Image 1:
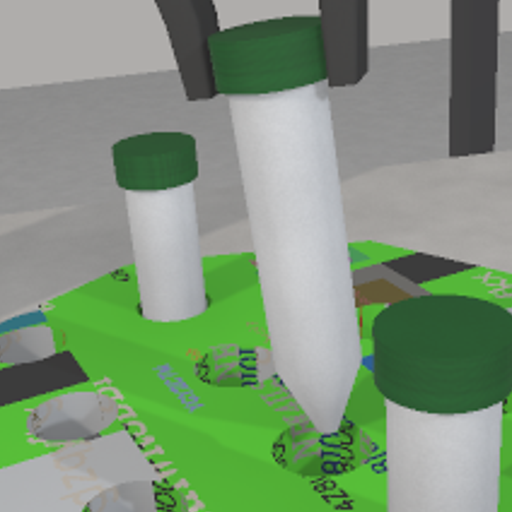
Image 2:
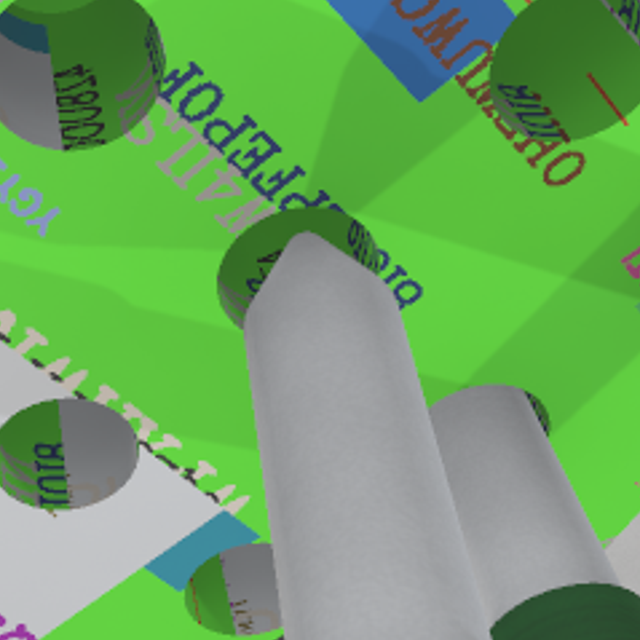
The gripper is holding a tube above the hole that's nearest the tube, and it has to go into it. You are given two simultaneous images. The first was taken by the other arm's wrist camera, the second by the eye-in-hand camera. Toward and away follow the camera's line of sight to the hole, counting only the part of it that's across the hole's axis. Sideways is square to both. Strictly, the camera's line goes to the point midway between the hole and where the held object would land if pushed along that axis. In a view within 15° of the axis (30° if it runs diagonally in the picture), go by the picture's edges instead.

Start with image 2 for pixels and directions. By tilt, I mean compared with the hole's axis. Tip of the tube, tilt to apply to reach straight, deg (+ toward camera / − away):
1.9°
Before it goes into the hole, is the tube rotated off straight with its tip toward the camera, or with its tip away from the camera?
It's rotated with its tip away from the camera.
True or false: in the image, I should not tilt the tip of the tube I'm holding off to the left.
False
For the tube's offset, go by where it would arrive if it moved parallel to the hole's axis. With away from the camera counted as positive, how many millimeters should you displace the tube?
6 mm
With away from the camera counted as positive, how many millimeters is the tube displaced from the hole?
-6 mm
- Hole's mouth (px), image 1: [322, 447]
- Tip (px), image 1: [328, 428]
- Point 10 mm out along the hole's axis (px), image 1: [320, 413]
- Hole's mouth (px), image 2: [298, 276]
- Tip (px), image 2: [305, 247]
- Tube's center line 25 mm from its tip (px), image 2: [326, 350]
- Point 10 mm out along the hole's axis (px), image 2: [311, 315]
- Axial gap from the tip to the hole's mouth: 2 mm
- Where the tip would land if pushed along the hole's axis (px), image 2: [303, 241]
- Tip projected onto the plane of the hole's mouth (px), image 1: [328, 433]
